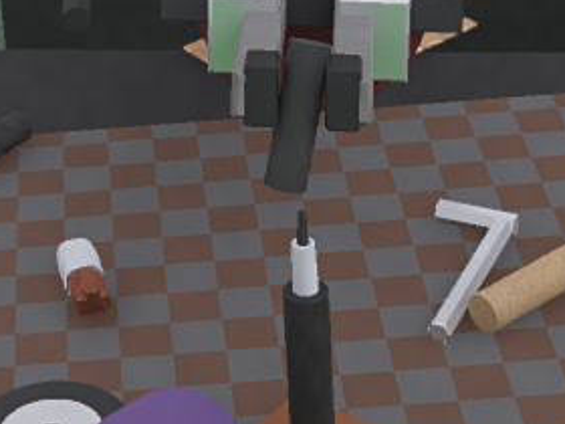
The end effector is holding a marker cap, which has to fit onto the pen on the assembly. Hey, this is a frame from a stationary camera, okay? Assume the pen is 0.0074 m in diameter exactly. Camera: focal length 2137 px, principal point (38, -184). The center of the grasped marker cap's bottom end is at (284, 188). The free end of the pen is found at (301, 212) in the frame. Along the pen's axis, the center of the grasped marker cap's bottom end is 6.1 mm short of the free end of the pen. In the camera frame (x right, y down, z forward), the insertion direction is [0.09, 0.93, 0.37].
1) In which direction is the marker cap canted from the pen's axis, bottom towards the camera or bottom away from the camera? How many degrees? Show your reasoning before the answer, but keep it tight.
If it were straight, the marker cap would be seen about 58° from end-on
It's seen about 81° from end-on
Its top leans 81 - 58 = 23° away from the camera, so its bottom points towards the camera
So: 23 deg towards

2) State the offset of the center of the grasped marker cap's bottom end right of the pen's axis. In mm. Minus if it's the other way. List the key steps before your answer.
Bottom at (284, 188), pen at (301, 212)
Gap along the axis ≈ 6.1 mm
Pushed straight on, it lands at (285, 206)
Its miss has a component of 15.7 px left
Scale that way ≈ 3.5 px/mm
Offset = 15.7 / 3.5 = 4.5 mm
So: -4.5

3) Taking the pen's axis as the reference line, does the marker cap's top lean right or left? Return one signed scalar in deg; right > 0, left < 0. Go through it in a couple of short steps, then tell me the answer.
Bottom at (284, 188)
30 mm back along its center line: (303, 85)
If it were straight, that would be at (279, 96)
The difference has a component of 24.3 px right
At about 3.54 px/mm, that's 24.3 / 3.54 = 6.9 mm
Its top leans asin(6.9 / 30) = 13° that way, so its bottom points left
So: 13
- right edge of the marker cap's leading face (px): (305, 192)
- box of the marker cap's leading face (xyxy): [263, 182, 305, 193]
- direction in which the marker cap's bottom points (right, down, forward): [-0.18, 0.98, 0.01]
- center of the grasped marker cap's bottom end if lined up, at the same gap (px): (300, 193)
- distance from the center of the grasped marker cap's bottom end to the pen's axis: 5.5 mm
